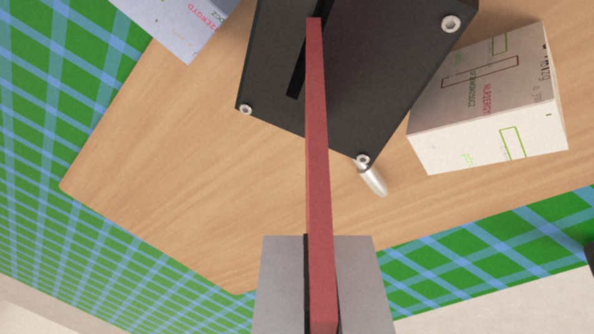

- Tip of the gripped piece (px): [311, 78]
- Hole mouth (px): [308, 48]
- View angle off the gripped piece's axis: 37.1°
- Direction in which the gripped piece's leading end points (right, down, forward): [0.00, -0.76, 0.65]
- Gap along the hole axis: 0.9 mm
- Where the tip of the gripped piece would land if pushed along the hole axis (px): [312, 77]

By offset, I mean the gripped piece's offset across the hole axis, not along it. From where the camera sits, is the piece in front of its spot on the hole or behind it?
behind

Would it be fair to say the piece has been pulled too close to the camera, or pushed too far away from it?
pushed

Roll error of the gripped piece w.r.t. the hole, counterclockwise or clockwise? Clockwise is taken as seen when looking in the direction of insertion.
Counterclockwise

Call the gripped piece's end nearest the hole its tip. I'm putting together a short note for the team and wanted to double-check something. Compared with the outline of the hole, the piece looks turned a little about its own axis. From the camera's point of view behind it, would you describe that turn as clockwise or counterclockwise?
Counterclockwise

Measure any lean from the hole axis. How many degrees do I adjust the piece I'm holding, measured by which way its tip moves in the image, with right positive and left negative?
15.3°

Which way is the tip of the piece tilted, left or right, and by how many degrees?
Left, 15.3 degrees

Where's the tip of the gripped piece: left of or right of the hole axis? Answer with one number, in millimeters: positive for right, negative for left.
+5.5

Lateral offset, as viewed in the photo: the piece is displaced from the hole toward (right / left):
Right
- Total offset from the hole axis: 12.0 mm
